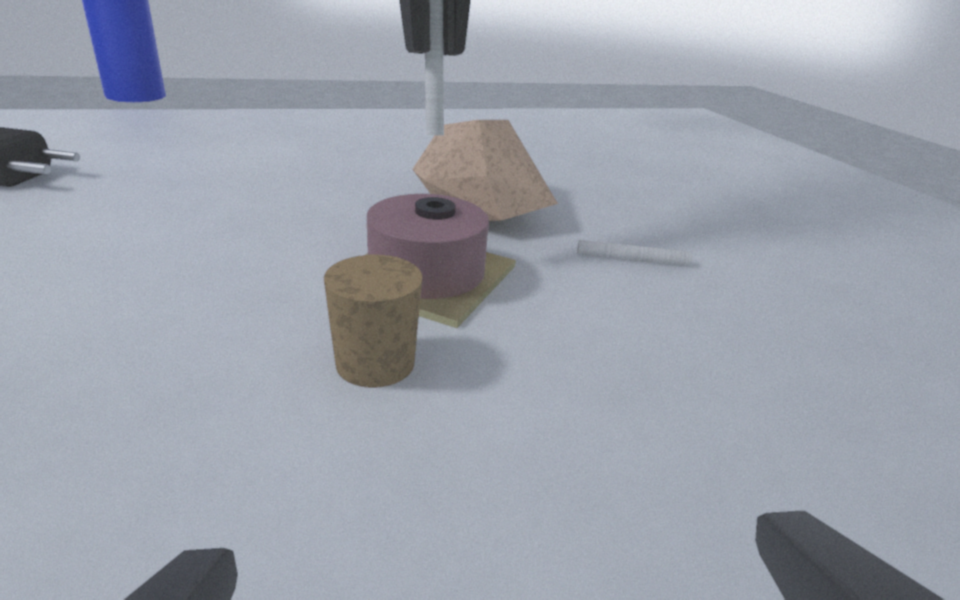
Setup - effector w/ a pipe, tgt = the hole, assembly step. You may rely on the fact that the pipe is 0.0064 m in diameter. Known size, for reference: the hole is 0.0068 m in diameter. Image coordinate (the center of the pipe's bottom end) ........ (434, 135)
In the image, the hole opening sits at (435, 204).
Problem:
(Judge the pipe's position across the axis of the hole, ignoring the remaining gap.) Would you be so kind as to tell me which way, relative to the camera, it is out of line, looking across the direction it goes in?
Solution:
Away from the camera
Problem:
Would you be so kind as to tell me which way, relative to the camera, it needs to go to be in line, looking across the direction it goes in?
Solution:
Toward the camera
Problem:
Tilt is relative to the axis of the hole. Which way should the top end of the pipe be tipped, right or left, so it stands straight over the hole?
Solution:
It should be tipped right.
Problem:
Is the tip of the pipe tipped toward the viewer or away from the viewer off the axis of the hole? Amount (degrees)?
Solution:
15 degrees toward
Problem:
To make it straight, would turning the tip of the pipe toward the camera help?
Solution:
No
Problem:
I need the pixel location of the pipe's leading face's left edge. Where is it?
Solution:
(425, 135)
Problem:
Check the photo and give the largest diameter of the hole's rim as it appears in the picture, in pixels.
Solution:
18
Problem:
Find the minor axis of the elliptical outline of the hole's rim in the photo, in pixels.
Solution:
7
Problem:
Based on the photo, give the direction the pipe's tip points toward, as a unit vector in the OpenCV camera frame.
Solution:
[-0.01, 0.96, 0.28]
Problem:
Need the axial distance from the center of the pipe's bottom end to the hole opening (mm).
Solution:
24.8
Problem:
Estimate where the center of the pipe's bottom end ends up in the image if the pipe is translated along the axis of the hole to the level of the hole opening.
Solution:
(432, 200)
